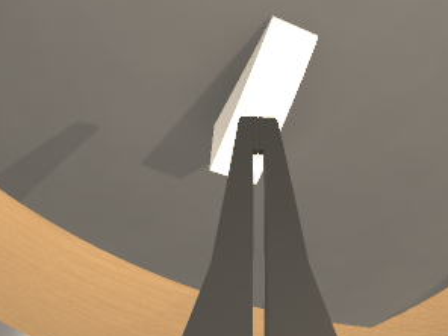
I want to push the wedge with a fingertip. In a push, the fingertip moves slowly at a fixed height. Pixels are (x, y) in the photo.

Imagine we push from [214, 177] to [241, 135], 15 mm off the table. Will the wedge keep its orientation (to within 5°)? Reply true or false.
true
